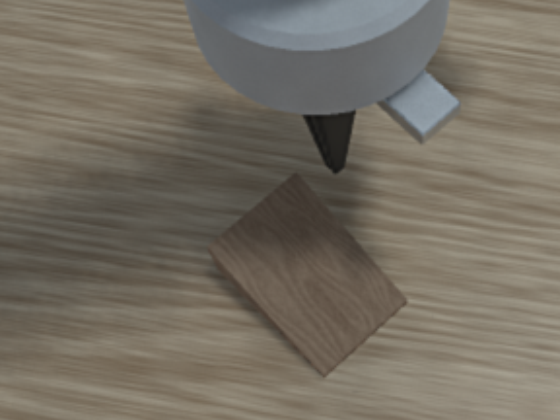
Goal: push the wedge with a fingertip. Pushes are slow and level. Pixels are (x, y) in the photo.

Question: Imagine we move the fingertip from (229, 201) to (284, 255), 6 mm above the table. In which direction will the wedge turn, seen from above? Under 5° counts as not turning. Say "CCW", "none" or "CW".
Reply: none
